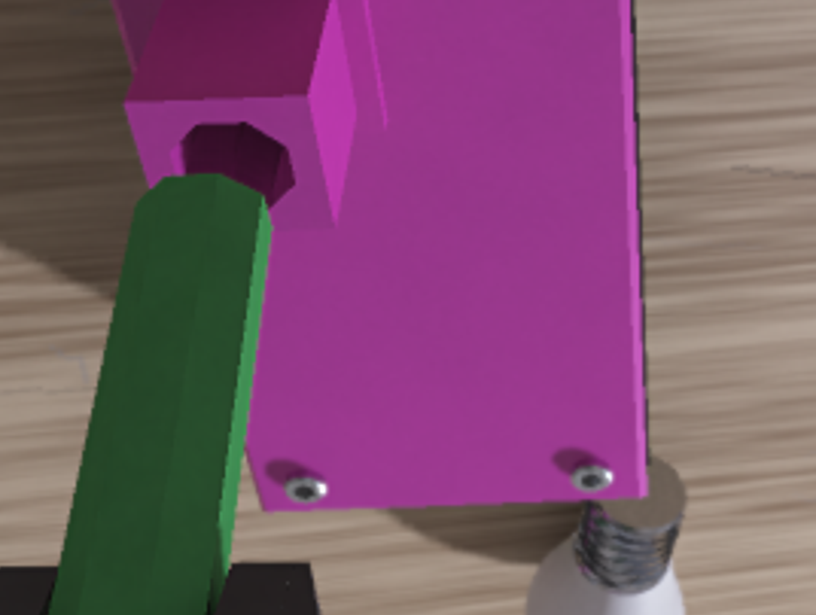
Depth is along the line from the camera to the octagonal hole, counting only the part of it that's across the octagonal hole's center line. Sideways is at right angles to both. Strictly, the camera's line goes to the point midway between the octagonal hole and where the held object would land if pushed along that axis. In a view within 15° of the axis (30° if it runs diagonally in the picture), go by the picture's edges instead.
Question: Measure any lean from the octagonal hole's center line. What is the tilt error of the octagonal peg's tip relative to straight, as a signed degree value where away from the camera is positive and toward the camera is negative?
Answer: -6°
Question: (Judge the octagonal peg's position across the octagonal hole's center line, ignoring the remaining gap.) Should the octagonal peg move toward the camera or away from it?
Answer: away
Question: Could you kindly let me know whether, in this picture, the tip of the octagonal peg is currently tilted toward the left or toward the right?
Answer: The tip is tilted toward the left.
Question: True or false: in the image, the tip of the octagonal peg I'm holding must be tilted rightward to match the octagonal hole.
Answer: True
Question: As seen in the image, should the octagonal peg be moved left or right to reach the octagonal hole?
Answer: Right
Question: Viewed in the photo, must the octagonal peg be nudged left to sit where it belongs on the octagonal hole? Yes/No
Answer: No
